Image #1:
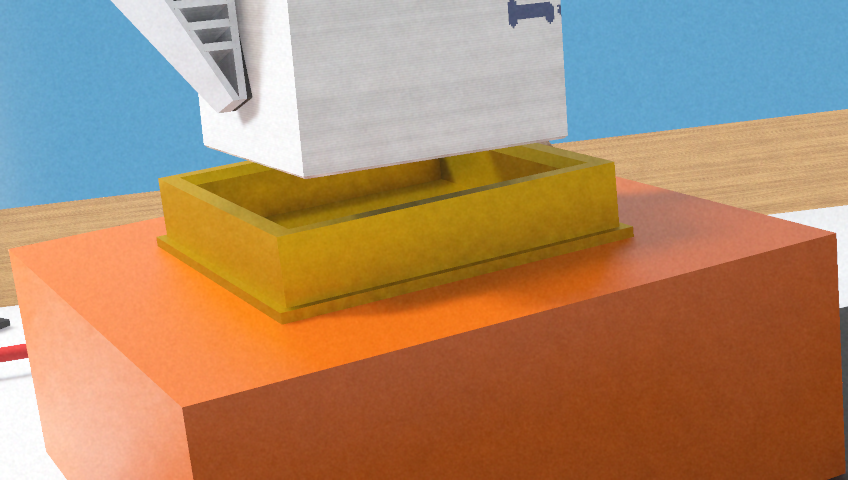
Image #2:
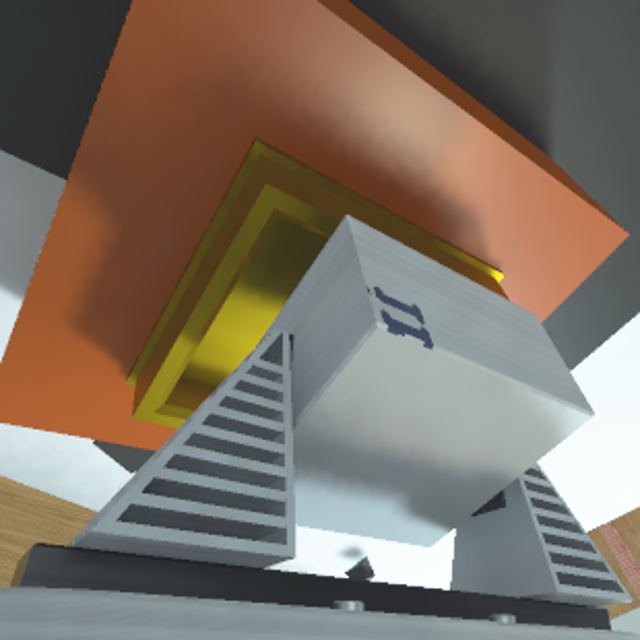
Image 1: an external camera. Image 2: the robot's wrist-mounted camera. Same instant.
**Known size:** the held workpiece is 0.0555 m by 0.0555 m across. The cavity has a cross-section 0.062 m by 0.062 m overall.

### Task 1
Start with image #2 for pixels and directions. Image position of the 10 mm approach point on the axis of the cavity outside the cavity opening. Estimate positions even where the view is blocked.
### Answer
[334, 389]

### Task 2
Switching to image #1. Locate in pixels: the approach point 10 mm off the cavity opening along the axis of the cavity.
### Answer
[368, 124]

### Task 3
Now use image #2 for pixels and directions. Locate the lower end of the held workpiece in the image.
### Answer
[380, 352]

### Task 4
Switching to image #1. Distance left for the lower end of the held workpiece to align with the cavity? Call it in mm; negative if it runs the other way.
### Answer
2

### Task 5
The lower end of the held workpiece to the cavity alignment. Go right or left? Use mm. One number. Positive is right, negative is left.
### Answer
-2

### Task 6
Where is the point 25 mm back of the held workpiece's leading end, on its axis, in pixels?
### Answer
[368, 18]

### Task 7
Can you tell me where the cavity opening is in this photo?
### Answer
[374, 170]

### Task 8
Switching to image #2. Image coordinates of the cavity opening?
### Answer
[327, 361]

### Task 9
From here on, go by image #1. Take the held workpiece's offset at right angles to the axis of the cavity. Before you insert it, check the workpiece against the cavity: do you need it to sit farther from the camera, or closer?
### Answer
Farther

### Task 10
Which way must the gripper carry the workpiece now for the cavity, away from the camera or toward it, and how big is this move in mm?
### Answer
Away from the camera, 15 mm.

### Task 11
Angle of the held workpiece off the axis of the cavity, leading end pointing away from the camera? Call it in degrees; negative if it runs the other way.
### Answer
-2

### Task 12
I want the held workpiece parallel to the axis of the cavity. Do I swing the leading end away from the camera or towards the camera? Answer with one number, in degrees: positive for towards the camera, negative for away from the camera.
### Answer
-2

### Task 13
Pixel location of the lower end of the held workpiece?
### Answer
[378, 143]

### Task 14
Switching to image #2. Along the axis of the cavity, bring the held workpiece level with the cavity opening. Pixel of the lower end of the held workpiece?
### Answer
[372, 329]

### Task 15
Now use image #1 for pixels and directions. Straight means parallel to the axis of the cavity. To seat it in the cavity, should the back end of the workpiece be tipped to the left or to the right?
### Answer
left

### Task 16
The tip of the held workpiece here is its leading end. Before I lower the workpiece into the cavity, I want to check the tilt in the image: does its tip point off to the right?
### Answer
No

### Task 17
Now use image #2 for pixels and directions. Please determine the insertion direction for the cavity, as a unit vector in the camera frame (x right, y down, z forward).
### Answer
[-0.25, -0.68, 0.69]

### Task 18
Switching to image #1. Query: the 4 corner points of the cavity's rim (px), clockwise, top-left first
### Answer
[190, 177], [436, 127], [574, 163], [294, 225]

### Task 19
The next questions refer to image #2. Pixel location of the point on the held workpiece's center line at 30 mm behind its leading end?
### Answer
[406, 451]

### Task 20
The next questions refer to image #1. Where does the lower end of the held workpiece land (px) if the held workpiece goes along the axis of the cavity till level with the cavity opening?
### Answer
[383, 184]

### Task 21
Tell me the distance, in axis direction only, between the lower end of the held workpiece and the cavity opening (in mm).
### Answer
9 mm

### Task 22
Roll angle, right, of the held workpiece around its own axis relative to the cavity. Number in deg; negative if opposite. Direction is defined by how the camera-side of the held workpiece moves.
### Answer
0
